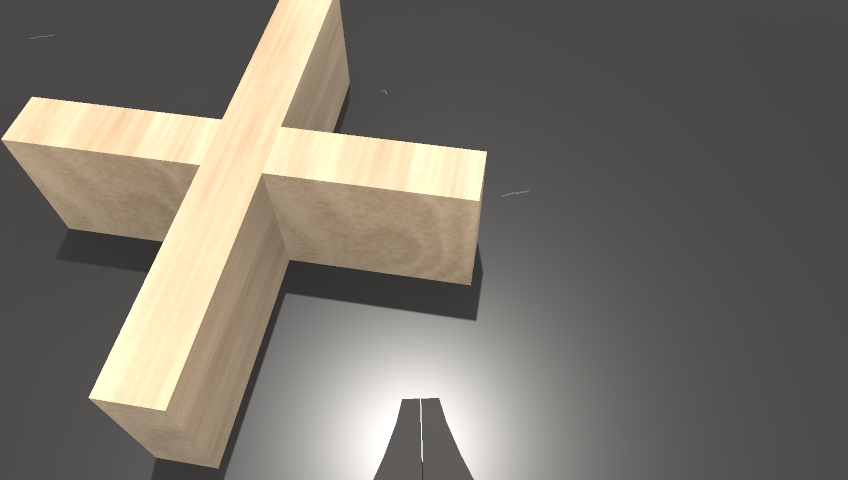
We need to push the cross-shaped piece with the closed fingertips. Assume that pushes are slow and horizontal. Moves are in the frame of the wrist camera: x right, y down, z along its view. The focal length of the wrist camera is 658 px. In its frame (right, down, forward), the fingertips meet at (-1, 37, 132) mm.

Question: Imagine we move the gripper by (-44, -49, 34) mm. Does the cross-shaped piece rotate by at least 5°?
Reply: No

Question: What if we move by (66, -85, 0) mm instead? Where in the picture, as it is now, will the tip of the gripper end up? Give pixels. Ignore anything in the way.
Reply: (752, 2)
